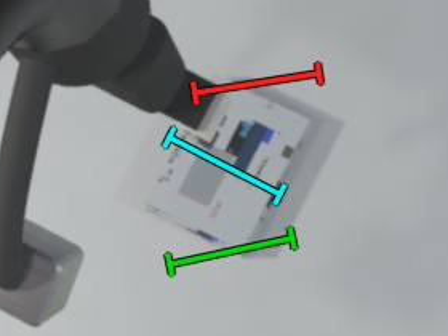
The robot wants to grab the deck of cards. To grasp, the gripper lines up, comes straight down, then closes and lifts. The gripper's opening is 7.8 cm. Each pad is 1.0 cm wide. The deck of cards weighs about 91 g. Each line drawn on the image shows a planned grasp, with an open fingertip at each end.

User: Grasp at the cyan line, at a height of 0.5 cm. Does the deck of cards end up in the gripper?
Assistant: Yes.
